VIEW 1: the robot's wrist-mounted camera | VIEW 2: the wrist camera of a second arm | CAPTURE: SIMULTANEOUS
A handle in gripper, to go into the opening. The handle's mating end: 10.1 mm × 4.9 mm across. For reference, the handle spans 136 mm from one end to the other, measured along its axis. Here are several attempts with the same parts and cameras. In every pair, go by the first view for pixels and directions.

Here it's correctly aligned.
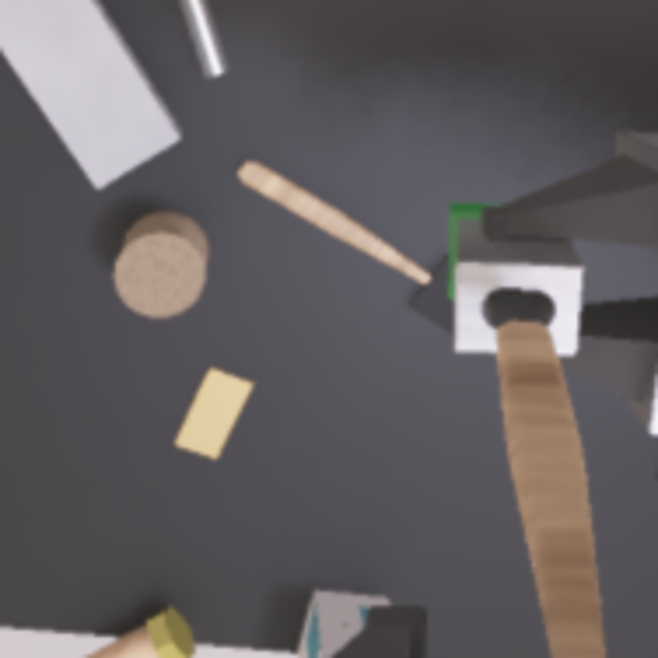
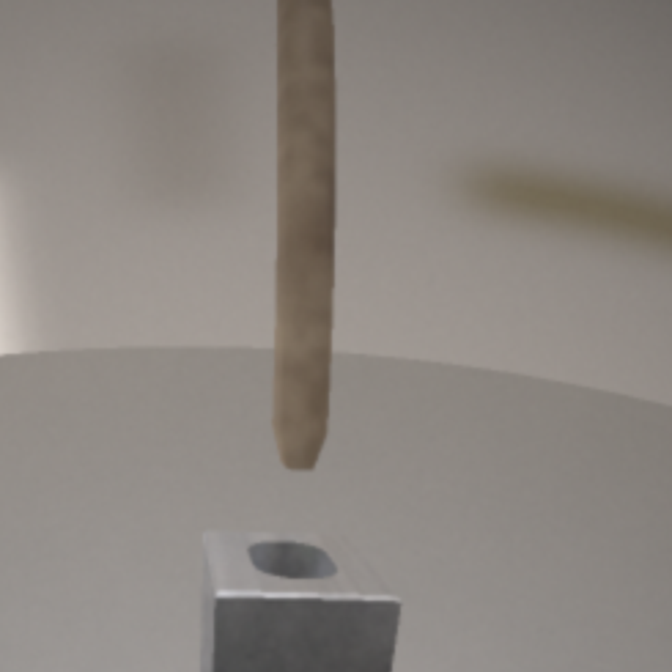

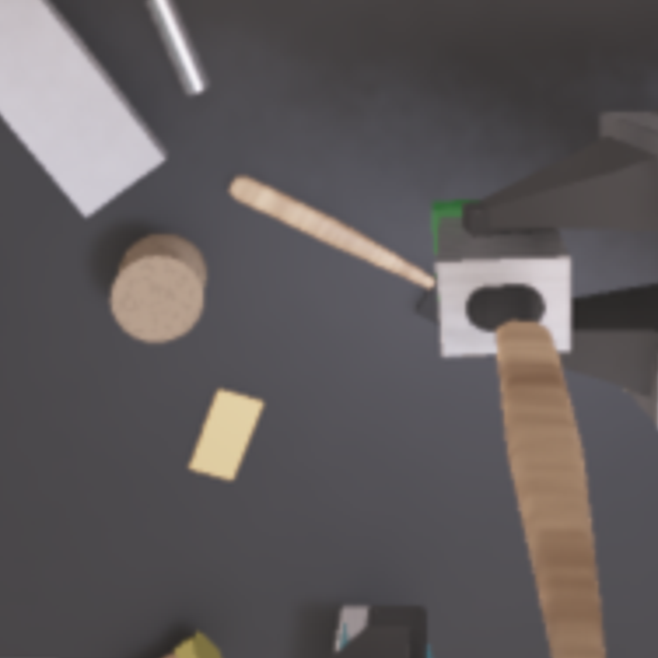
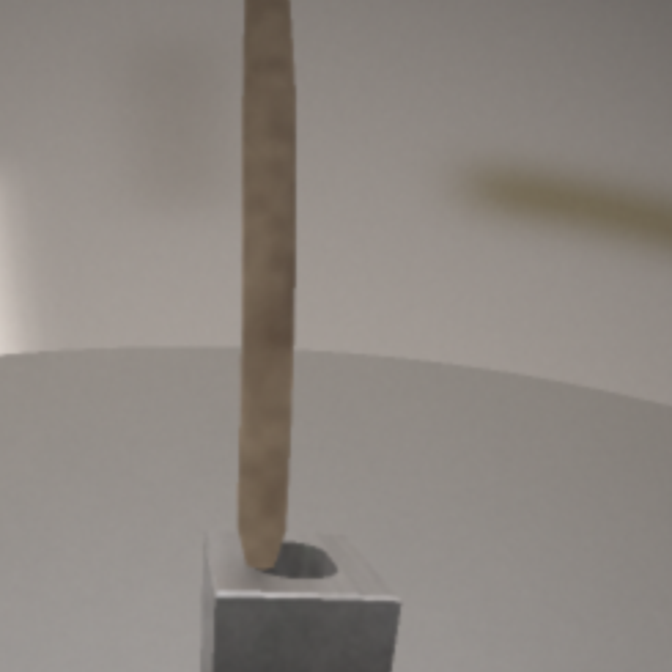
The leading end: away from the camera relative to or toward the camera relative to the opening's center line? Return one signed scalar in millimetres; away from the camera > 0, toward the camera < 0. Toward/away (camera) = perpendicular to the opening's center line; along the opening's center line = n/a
4.3

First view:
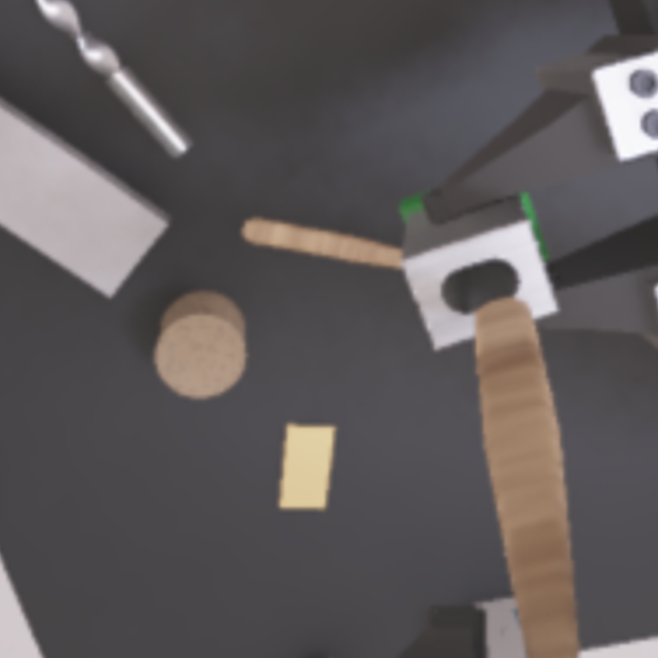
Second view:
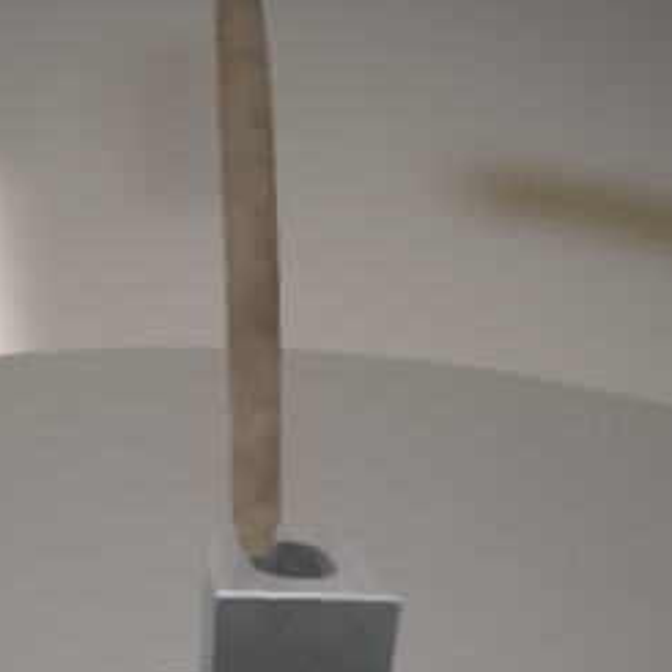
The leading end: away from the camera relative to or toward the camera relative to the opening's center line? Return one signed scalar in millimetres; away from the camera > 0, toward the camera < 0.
3.8

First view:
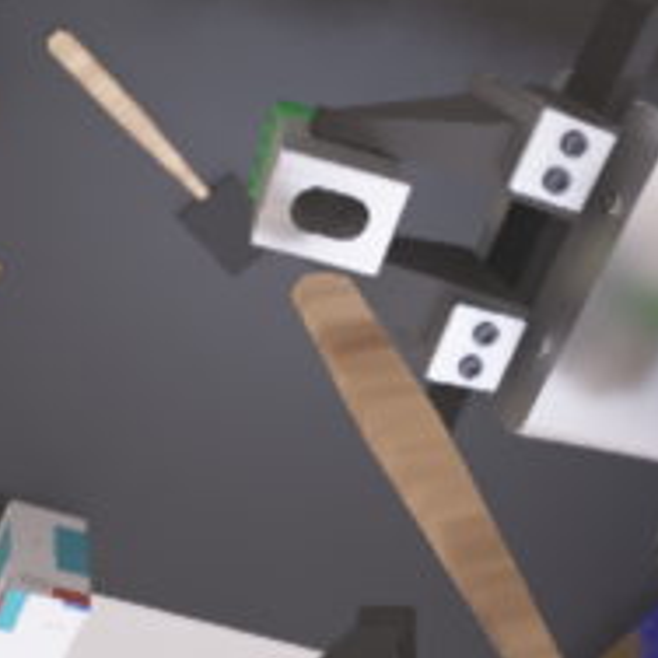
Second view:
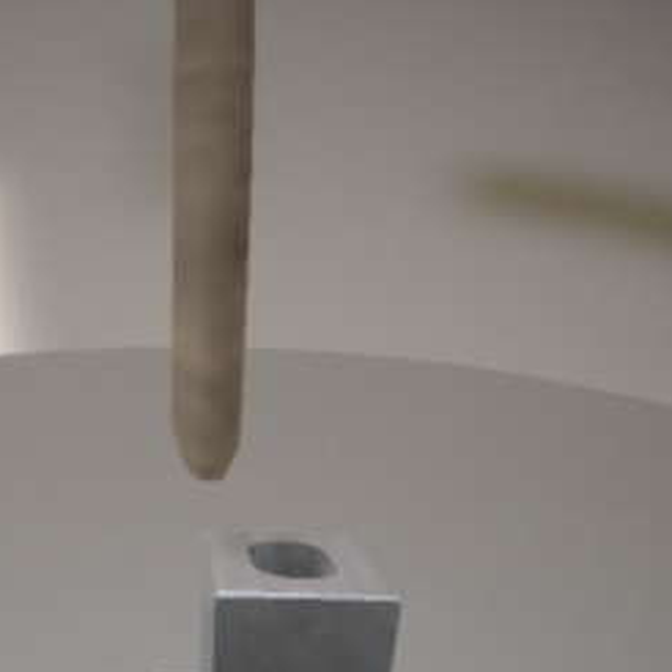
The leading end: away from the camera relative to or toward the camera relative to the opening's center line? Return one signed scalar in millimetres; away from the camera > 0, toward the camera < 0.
9.0
